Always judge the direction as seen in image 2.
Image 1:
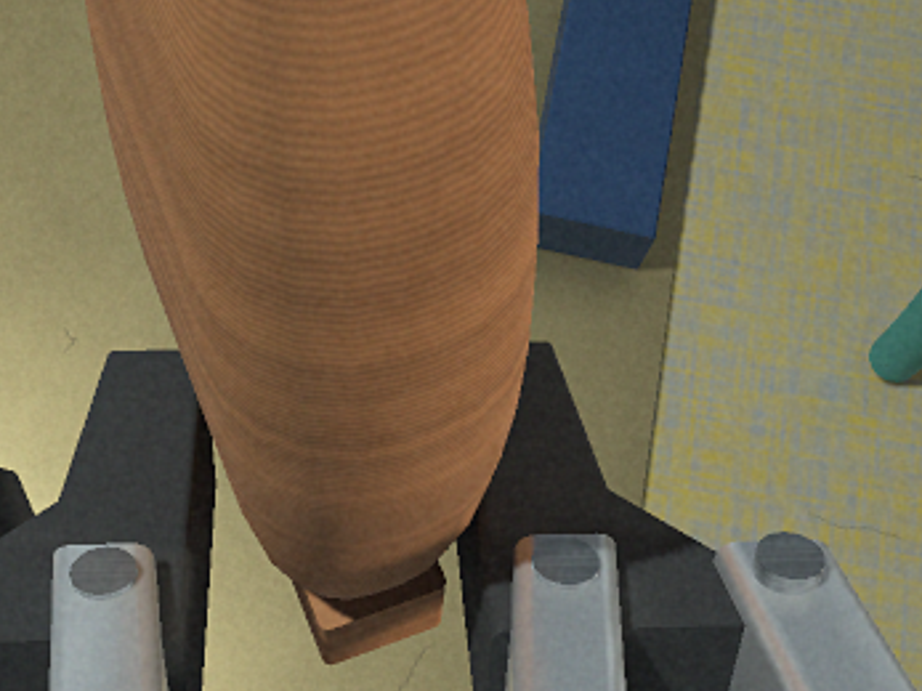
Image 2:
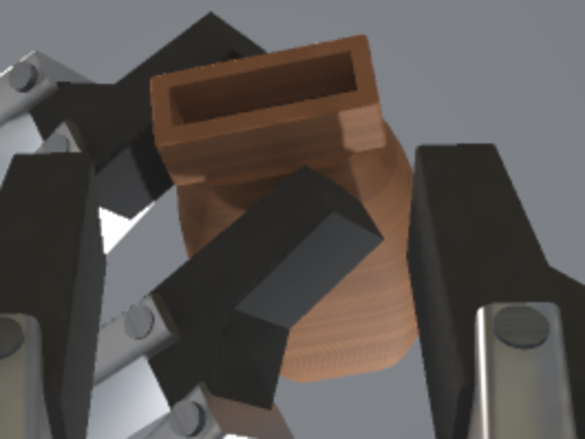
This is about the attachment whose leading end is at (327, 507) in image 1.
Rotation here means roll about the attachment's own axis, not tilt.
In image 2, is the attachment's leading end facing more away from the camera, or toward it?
Toward
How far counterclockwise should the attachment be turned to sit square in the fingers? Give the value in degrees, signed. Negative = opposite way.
19
